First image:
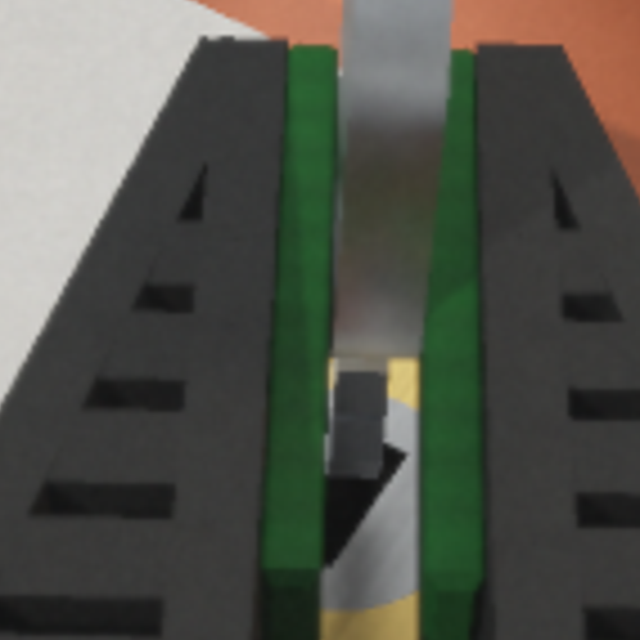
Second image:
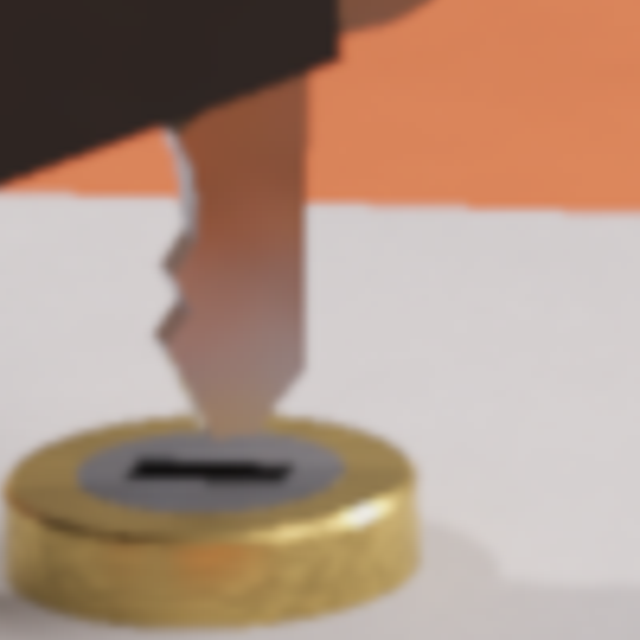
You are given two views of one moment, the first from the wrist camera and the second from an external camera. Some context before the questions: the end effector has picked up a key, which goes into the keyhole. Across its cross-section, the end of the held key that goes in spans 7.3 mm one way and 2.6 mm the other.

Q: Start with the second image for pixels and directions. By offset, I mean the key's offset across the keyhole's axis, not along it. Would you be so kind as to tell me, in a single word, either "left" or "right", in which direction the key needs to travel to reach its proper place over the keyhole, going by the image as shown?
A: left

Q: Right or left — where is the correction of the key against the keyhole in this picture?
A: Left

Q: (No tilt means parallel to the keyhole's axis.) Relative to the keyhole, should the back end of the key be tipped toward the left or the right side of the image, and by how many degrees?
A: Toward the left side, 2 degrees

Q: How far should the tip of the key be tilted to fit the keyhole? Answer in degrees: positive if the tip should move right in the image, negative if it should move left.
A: +2°

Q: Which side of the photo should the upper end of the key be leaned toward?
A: The left.
